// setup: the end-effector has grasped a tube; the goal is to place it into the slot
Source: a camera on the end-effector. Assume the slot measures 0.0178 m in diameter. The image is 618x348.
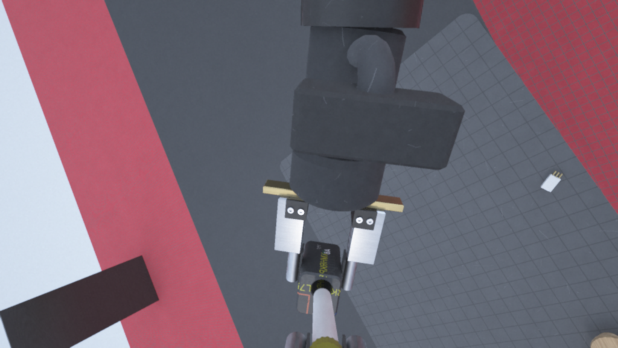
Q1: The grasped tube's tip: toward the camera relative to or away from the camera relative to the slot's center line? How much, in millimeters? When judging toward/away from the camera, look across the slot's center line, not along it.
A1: Away, 2 mm

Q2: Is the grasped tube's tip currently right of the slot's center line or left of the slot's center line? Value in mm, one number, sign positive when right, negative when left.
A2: +1

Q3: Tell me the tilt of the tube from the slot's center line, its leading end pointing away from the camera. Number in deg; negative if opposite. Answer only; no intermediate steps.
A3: +20

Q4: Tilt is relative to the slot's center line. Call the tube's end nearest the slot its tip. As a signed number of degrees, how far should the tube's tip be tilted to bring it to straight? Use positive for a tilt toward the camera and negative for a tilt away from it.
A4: +20°

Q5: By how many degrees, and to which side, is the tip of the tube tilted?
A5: 2° to the left

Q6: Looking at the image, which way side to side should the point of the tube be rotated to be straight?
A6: Right
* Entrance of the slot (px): (321, 289)
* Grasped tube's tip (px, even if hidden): (322, 297)
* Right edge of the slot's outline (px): (332, 290)
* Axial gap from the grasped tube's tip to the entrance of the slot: 6 mm
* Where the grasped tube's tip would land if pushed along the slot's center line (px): (322, 292)
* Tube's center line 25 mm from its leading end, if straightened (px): (321, 319)
